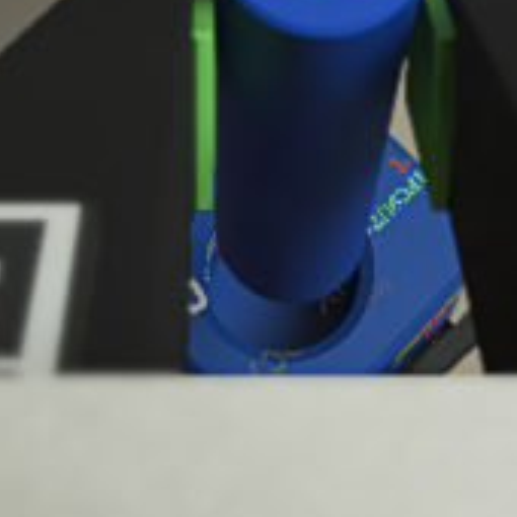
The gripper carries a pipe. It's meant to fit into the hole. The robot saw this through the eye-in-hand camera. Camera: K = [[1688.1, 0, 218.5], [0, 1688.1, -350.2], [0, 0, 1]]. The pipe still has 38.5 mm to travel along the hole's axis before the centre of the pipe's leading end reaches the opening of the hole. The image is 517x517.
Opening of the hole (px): (281, 264)
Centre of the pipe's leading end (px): (290, 225)
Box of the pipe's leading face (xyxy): [215, 152, 365, 302]
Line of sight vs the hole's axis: 16°
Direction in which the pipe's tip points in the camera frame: [0.00, 0.60, 0.80]
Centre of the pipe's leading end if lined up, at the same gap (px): (291, 172)
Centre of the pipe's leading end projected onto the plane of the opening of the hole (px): (280, 312)
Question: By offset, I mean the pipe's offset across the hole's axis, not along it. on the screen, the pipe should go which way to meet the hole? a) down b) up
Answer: b
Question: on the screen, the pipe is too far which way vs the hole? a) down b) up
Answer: a
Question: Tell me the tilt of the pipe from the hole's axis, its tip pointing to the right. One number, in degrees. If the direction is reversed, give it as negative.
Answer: 0
